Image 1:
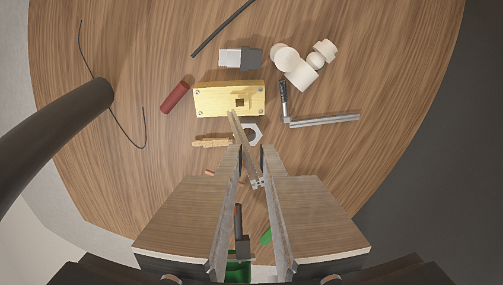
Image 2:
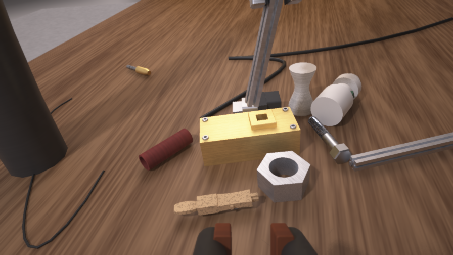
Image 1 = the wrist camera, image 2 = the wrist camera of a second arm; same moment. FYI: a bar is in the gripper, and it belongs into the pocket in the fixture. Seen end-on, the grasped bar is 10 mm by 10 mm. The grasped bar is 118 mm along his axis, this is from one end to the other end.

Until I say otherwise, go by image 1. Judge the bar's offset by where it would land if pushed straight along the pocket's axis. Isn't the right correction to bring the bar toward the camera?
Yes
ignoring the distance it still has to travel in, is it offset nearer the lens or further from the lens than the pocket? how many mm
further from the lens, 8.0 mm
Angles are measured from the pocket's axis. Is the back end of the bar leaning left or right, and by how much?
Right, 13.9°
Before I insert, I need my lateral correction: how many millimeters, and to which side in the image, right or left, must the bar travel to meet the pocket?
8.2 mm, right
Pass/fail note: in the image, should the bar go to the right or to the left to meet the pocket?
To the right
